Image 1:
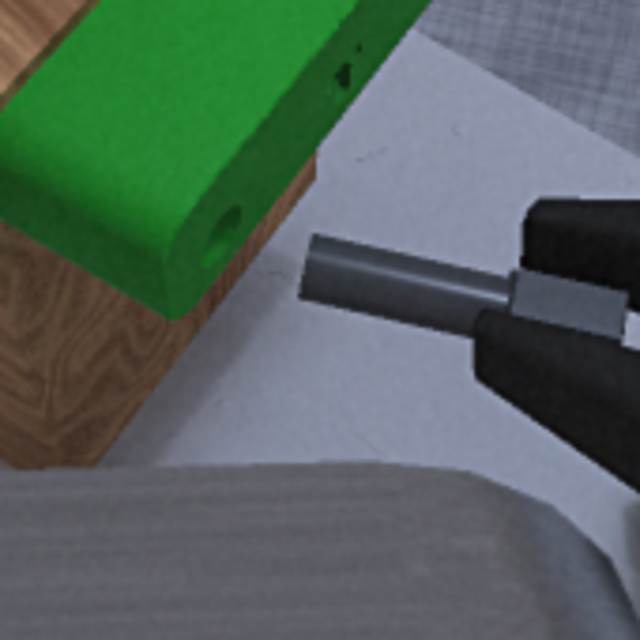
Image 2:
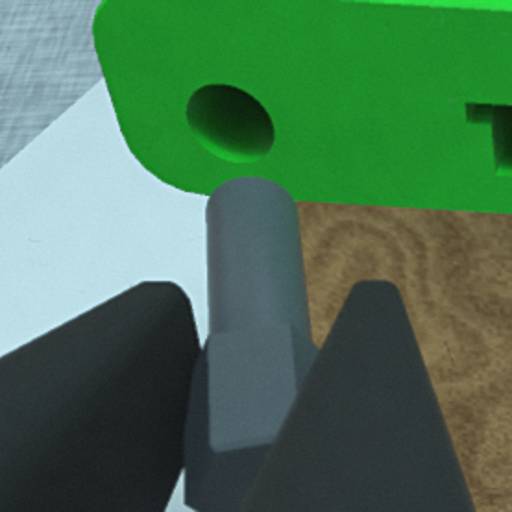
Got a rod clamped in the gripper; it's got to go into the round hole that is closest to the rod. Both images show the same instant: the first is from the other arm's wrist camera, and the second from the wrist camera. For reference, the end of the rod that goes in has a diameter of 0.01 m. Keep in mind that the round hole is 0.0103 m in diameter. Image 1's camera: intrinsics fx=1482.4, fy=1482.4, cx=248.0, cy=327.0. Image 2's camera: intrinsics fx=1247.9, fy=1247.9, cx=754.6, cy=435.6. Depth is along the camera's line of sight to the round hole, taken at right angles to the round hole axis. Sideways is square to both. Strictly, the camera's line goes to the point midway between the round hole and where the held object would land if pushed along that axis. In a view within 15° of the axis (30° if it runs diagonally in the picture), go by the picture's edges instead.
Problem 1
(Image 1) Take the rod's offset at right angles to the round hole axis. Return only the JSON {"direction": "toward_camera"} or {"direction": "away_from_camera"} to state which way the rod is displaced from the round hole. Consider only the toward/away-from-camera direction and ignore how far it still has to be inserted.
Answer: {"direction": "away_from_camera"}
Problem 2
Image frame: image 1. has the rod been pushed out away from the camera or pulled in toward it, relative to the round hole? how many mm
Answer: pushed out away from the camera, 7.1 mm
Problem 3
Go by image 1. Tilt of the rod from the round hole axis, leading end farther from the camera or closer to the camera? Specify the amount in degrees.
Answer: Closer, 12 degrees
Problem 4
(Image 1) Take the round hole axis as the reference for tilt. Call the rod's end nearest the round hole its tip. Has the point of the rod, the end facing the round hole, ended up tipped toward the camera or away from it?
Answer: Toward the camera
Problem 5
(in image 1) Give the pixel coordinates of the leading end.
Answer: [305, 266]
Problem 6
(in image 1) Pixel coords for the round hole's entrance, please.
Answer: [221, 236]
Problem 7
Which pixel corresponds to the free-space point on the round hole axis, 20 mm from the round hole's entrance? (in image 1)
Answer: [339, 304]
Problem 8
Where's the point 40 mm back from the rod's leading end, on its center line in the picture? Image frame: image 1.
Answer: [575, 327]
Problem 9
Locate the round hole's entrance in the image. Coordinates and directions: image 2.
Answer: [230, 124]
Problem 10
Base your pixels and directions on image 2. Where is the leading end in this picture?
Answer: [252, 214]
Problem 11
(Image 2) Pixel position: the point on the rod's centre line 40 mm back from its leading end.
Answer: [268, 449]
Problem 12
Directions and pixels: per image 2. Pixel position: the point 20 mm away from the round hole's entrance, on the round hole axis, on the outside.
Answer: [164, 211]
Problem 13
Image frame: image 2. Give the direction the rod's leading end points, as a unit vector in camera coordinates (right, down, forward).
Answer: [-0.31, -0.67, 0.67]
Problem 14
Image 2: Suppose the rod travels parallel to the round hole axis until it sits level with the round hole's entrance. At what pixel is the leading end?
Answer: [283, 167]
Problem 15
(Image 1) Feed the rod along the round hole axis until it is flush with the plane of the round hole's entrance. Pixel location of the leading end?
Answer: [242, 230]
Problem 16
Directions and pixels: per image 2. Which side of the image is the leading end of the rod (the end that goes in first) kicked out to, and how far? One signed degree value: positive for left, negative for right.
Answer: 17°
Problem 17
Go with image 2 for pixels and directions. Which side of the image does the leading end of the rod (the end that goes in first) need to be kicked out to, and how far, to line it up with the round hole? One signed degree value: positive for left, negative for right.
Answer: -17°
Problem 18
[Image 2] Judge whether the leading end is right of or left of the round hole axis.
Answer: Right
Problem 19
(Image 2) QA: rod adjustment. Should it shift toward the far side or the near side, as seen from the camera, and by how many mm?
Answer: Near side, 0.8 mm
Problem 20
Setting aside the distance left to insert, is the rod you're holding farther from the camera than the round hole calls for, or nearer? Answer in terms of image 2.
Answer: Farther
